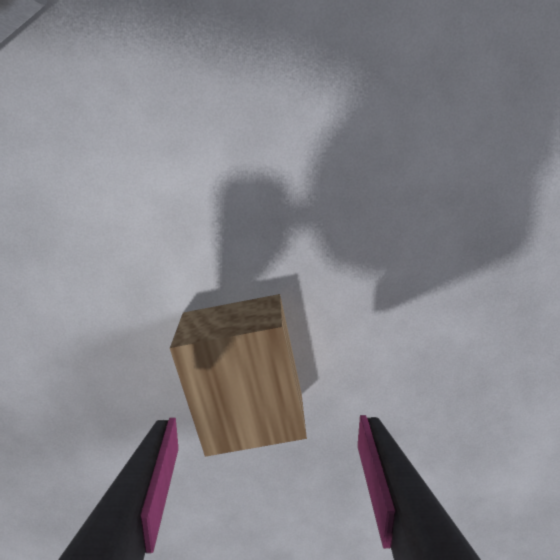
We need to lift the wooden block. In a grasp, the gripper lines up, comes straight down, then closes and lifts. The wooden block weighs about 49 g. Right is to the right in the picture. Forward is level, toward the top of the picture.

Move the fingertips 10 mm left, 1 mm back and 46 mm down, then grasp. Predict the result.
It's held firmly, and lifts cleanly.

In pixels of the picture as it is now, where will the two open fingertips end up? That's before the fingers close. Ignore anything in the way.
(171, 363) and (315, 362)

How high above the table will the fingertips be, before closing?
21 mm

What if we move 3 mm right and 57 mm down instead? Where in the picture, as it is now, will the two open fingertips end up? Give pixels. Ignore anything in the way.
(204, 348) and (341, 347)
